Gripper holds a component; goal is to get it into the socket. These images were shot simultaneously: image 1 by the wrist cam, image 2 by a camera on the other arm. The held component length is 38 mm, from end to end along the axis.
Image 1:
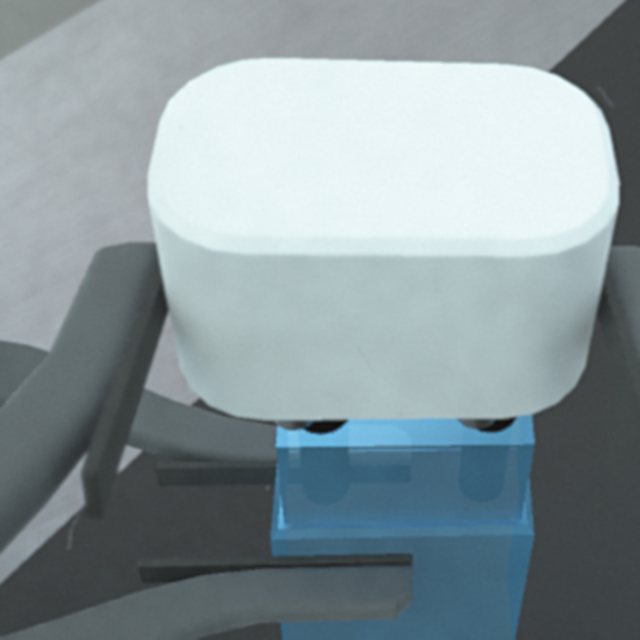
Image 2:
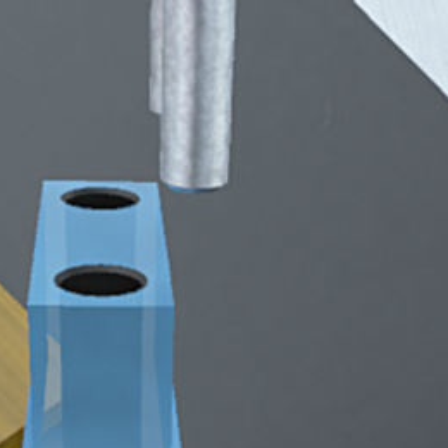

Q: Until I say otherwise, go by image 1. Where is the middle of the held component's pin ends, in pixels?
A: [385, 415]

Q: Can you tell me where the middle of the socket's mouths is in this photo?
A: [406, 410]

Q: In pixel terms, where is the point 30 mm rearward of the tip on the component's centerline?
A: [388, 213]

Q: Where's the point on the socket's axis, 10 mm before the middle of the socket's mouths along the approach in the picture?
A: [408, 355]

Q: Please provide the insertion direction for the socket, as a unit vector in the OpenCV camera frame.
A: [-0.09, 0.71, 0.70]

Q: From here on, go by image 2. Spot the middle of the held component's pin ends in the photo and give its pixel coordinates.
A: [185, 147]

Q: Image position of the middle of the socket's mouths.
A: [100, 235]

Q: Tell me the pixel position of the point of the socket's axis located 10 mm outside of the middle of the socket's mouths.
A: [100, 100]

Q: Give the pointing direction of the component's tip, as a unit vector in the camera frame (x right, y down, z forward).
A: [-0.05, 0.88, 0.47]

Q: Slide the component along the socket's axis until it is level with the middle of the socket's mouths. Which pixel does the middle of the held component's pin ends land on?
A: [182, 246]

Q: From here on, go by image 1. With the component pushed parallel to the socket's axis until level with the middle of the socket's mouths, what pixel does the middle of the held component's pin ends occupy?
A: [385, 455]

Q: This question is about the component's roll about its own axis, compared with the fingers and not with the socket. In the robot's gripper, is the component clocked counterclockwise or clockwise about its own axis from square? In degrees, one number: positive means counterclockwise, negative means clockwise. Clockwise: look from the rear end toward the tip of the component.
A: 0

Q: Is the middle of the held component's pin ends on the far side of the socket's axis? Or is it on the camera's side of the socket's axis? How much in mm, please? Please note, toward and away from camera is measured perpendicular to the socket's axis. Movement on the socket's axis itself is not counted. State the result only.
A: Camera's side, 6.1 mm

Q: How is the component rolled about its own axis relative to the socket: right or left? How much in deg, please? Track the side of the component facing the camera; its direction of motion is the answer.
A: 0°
